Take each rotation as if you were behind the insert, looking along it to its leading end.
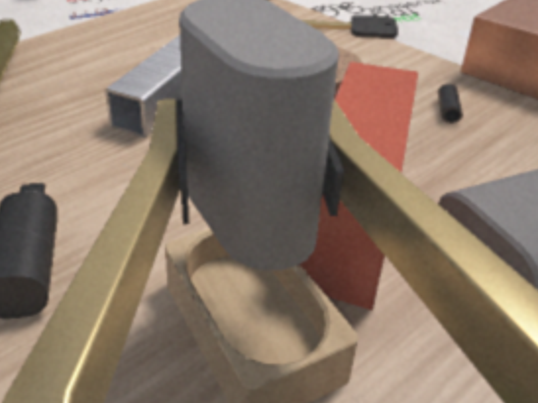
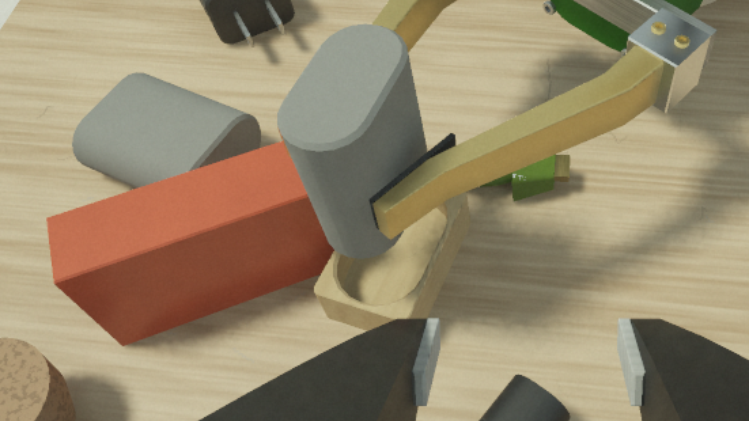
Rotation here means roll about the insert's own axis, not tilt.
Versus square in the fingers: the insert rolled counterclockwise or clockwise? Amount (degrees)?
22° counterclockwise

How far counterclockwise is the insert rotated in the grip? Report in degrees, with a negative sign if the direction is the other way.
22

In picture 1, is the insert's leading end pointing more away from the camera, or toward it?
Away
